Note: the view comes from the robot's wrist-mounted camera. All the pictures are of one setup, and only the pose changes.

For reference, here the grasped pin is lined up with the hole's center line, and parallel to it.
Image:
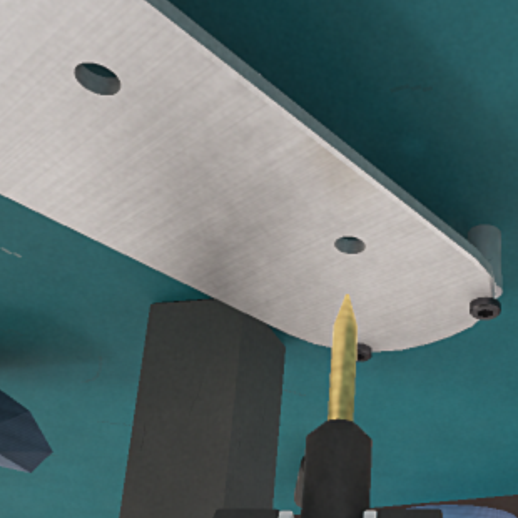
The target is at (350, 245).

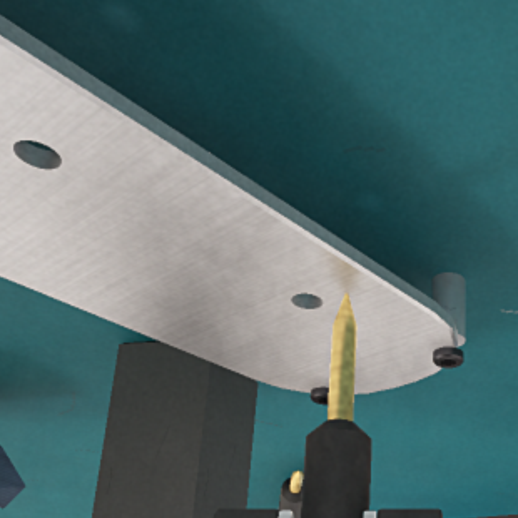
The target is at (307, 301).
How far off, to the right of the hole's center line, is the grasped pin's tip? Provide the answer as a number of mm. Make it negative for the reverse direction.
5

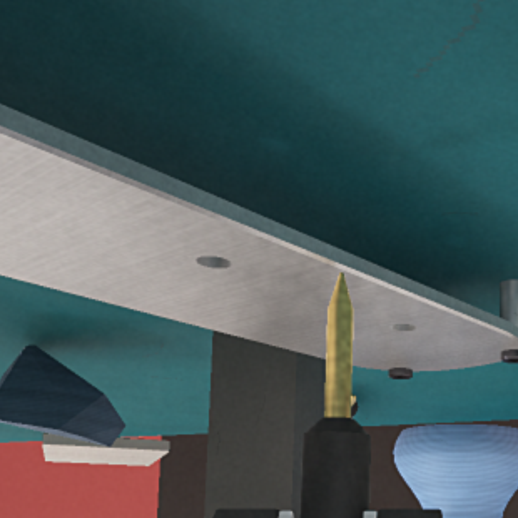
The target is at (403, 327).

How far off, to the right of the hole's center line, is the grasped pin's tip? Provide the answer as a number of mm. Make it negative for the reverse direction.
-8

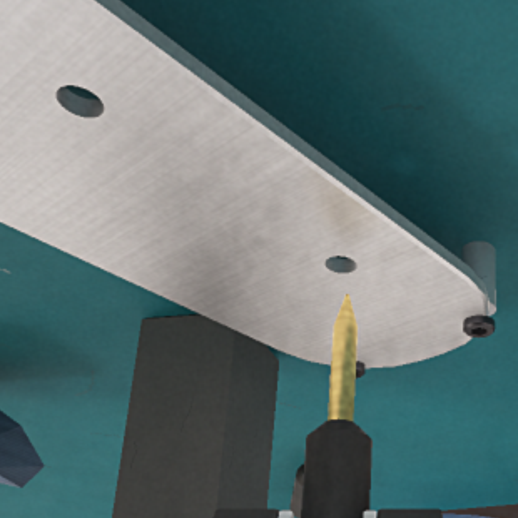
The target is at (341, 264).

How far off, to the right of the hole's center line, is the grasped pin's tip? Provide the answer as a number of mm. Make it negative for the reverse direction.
1

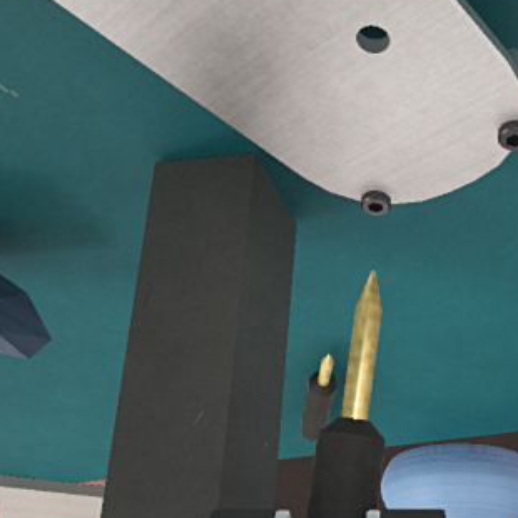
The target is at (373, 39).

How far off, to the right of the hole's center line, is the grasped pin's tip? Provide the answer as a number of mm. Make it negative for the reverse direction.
1

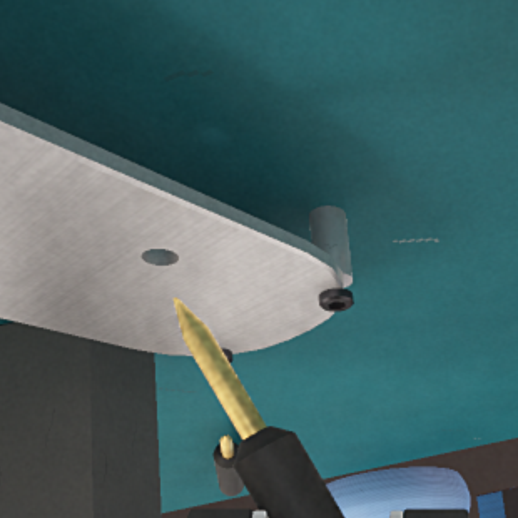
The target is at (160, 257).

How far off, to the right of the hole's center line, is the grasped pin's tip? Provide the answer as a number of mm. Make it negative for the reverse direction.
1

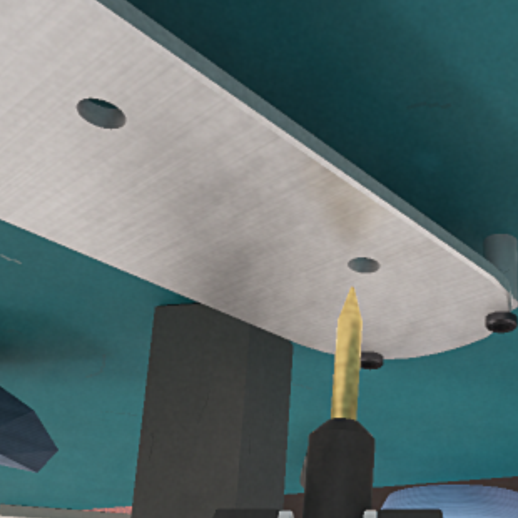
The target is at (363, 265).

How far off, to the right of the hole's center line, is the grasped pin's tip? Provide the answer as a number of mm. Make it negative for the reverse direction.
-1
